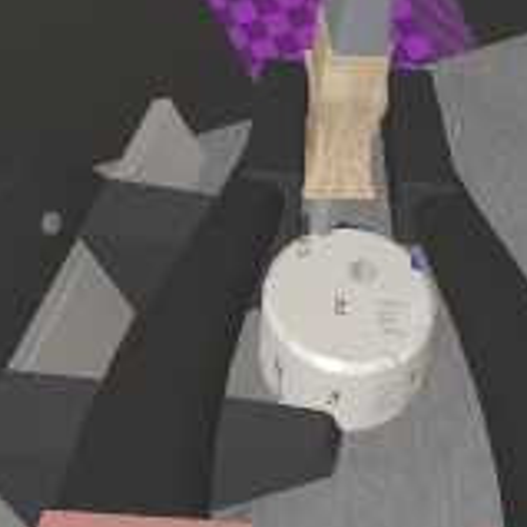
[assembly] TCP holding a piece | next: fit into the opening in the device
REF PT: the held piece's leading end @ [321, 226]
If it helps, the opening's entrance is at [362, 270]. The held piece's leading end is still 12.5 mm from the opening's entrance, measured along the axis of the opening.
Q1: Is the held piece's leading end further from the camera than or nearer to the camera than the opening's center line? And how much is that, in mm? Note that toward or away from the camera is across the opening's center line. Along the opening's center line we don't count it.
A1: 2.2 mm nearer
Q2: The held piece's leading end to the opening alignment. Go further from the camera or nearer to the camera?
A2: further
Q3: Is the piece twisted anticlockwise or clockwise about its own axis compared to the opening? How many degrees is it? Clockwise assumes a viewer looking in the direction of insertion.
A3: Hard to tell from this view: somewhere between 16° clockwise and 19° anticlockwise. I'd look again from closer, or from another side.
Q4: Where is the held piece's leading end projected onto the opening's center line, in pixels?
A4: [369, 224]
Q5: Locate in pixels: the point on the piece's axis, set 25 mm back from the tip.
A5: [338, 123]
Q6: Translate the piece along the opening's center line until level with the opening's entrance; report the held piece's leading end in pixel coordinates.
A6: [316, 273]
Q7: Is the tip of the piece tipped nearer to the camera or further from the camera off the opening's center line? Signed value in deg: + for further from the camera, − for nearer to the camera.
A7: -1
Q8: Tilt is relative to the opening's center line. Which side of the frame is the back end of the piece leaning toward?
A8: Right
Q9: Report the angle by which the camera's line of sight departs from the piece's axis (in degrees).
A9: 44
